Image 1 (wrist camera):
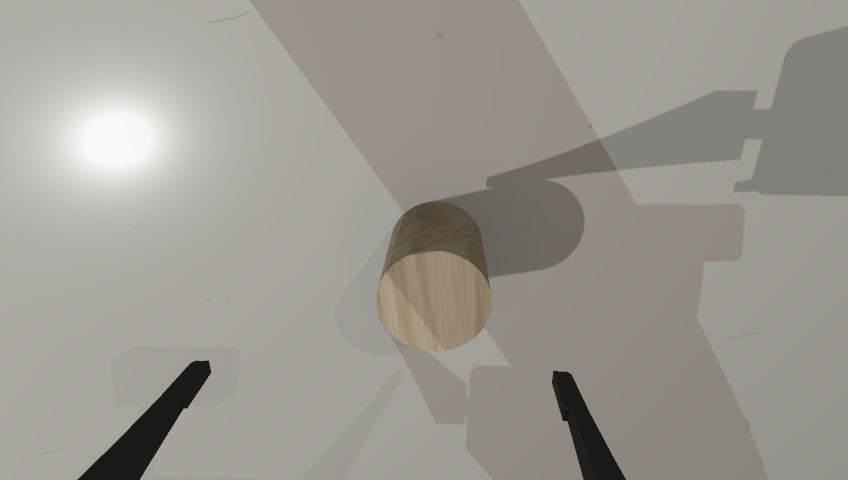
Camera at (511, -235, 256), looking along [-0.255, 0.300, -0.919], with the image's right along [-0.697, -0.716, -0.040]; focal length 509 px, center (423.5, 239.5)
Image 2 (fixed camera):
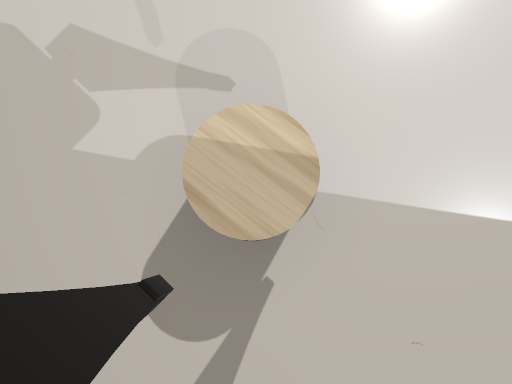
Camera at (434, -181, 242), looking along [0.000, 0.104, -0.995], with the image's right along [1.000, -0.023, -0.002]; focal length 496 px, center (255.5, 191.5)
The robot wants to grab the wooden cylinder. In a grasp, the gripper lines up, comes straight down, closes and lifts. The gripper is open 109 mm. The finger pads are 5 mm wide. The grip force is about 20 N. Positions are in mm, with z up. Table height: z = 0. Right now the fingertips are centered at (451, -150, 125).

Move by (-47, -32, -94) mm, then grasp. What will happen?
A finger hits the wooden cylinder on the way in.

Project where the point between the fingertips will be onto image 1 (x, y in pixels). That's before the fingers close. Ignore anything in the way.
(515, 272)

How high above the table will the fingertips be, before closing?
31 mm

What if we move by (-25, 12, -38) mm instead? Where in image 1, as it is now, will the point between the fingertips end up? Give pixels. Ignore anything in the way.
(414, 365)
